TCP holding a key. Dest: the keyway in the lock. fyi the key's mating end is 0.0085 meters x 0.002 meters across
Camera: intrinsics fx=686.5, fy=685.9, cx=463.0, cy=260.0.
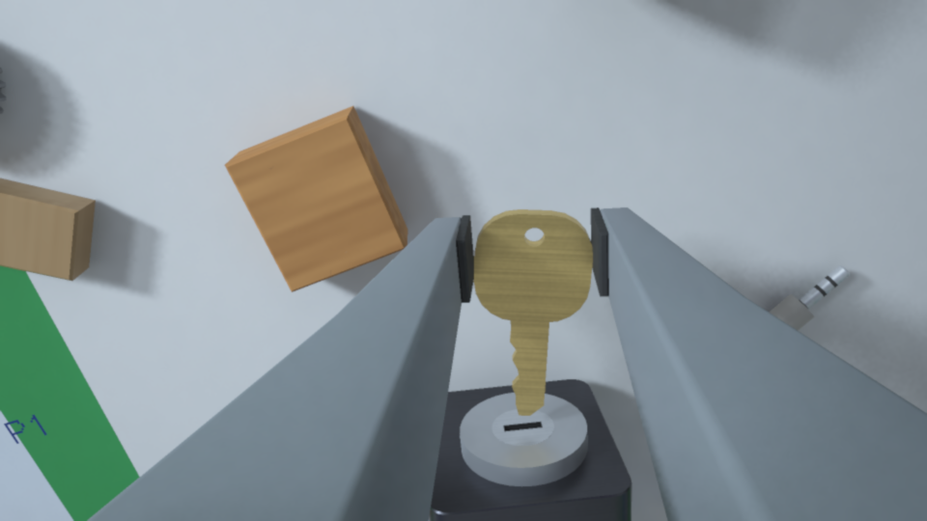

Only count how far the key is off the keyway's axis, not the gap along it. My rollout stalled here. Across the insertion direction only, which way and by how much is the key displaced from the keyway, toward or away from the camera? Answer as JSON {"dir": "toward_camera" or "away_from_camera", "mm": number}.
{"dir": "toward_camera", "mm": 1.3}
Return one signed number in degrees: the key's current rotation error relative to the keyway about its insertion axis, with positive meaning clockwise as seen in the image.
8
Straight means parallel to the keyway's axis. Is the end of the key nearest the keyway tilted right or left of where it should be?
left
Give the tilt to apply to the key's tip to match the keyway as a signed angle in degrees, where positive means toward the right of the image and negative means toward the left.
+5°
